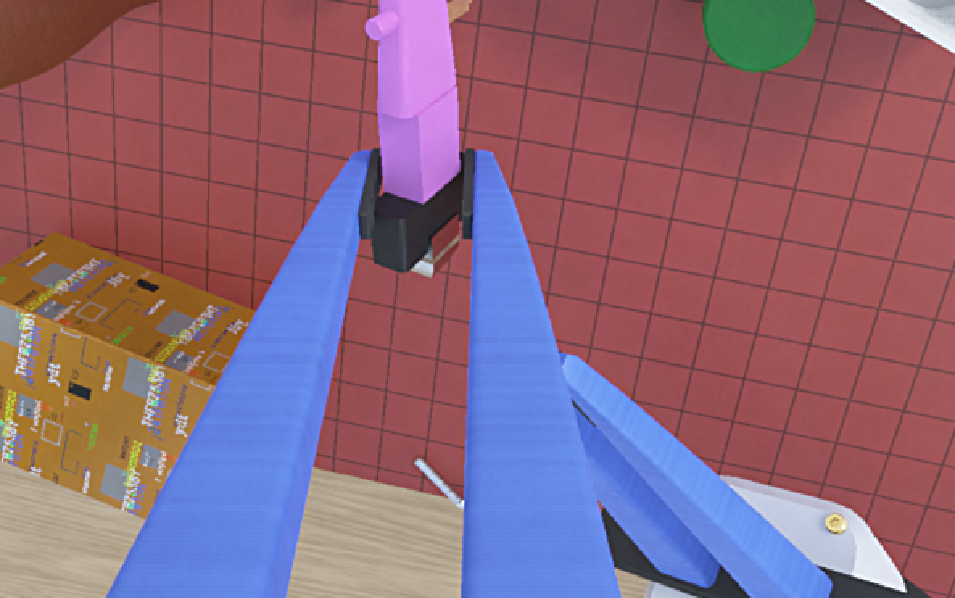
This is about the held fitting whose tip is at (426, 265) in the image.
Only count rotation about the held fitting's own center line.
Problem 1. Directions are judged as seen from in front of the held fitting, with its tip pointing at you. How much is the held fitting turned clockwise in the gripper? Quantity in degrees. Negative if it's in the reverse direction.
-30
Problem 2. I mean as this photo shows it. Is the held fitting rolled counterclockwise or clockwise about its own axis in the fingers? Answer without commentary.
Clockwise
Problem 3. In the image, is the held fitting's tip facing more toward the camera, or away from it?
Away
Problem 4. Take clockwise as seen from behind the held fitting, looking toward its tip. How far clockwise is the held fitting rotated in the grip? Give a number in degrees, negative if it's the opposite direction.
+30
